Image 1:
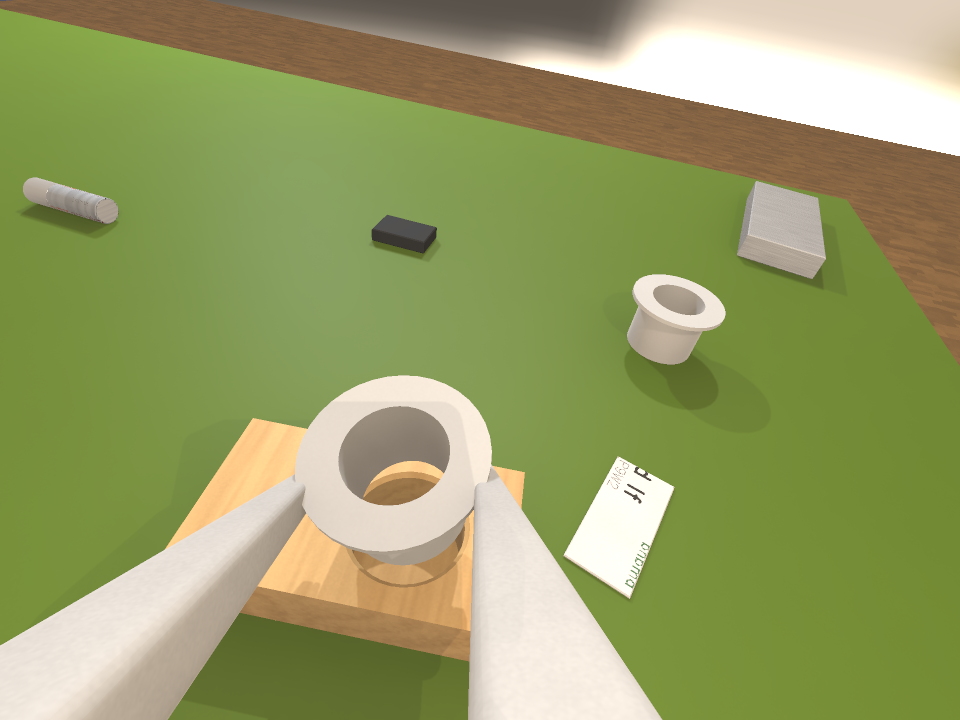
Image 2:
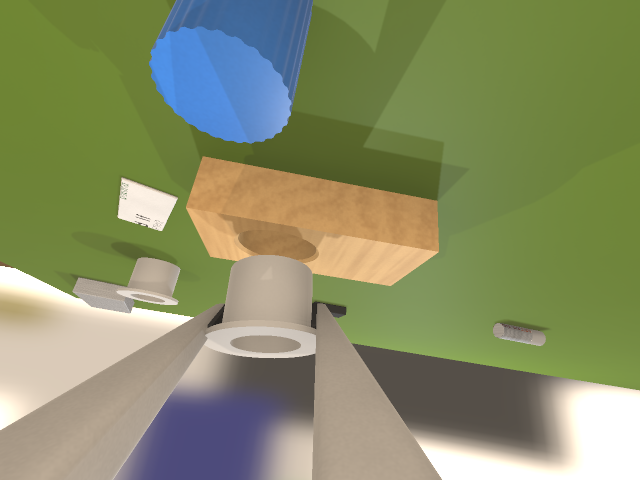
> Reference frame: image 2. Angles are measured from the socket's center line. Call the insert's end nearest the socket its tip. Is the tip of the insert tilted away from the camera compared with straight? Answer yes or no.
yes

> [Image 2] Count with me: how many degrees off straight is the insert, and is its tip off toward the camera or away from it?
10 degrees, away from the camera.

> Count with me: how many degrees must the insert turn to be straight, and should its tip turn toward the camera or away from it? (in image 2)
10 degrees, toward the camera.

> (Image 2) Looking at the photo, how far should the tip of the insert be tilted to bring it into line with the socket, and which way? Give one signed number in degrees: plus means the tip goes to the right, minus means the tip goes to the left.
5°

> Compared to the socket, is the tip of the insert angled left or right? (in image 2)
Left.
